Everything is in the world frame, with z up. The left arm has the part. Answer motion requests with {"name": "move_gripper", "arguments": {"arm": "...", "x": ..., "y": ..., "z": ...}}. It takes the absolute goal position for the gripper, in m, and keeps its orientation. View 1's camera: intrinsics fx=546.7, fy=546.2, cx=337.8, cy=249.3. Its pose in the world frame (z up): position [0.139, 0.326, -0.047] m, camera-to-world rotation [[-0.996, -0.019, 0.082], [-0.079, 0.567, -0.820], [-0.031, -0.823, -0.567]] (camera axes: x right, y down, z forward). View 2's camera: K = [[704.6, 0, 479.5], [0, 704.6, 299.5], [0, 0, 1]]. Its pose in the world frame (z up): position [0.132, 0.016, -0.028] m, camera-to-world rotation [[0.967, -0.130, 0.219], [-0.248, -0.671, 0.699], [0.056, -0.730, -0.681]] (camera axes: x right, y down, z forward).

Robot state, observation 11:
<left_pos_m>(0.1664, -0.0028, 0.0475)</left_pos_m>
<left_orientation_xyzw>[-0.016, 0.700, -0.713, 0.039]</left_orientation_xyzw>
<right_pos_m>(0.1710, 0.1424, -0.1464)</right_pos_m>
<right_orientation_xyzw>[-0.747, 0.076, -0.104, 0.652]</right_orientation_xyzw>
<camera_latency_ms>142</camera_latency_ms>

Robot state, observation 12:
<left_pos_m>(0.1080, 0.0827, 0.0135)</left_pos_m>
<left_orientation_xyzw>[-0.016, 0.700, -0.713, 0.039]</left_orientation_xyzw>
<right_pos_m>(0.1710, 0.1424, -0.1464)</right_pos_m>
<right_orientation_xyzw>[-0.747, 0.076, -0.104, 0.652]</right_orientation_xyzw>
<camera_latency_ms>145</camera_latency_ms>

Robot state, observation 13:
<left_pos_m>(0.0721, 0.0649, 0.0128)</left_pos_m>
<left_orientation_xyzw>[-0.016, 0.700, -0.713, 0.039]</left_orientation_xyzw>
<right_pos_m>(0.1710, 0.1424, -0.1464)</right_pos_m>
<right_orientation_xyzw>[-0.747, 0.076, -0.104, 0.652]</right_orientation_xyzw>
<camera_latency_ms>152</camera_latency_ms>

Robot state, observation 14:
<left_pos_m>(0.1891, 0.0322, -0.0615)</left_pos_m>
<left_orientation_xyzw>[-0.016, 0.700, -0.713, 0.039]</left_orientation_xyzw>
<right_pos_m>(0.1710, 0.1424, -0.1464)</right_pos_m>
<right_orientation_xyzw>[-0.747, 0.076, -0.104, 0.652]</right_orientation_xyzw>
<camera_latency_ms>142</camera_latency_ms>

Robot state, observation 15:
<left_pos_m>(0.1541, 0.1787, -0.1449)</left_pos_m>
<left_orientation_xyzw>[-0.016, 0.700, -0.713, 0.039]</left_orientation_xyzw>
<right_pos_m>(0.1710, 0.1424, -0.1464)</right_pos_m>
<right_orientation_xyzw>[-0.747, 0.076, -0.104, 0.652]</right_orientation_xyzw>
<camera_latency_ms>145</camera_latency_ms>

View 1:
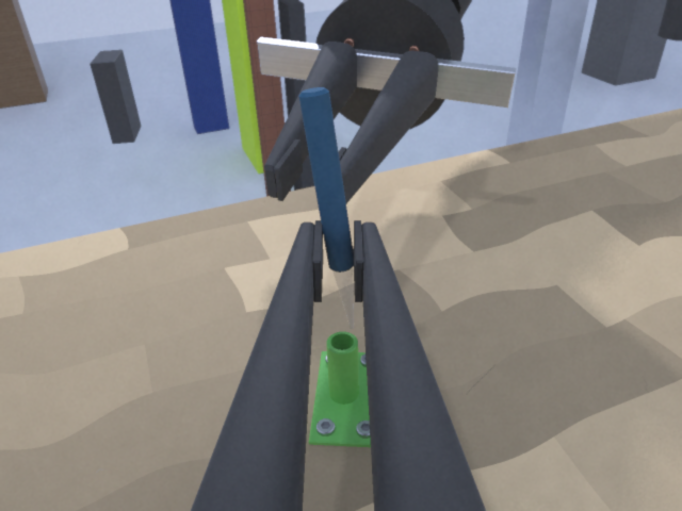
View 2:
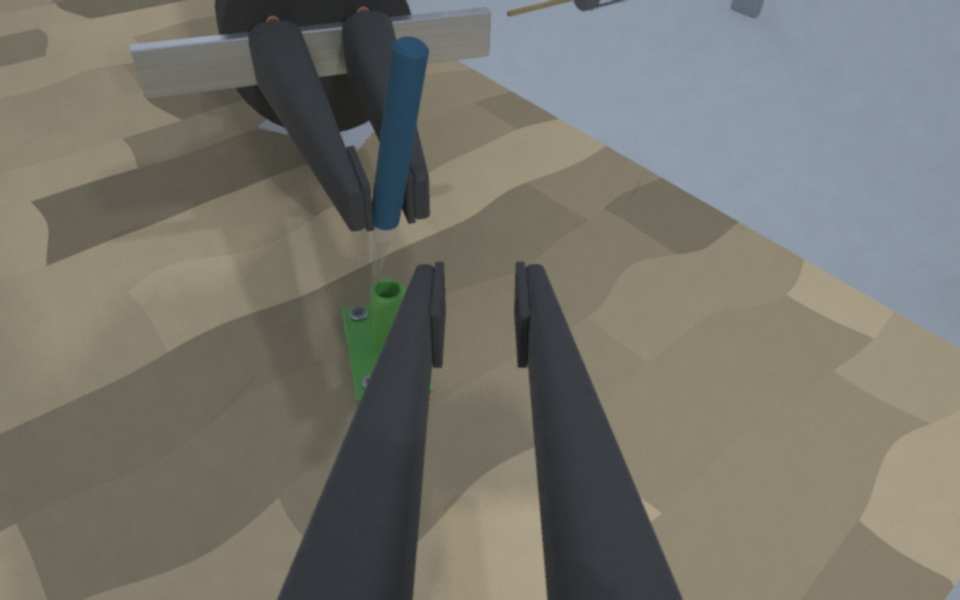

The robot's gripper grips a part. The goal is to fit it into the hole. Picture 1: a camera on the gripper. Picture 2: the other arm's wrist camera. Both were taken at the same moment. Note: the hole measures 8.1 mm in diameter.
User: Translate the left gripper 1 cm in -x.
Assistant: {"name": "move_gripper", "arguments": {"arm": "left", "x": 0.1441, "y": 0.1787, "z": -0.1449}}
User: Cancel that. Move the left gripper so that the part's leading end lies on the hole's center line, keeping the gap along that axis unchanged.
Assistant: {"name": "move_gripper", "arguments": {"arm": "left", "x": 0.1577, "y": 0.1792, "z": -0.1449}}
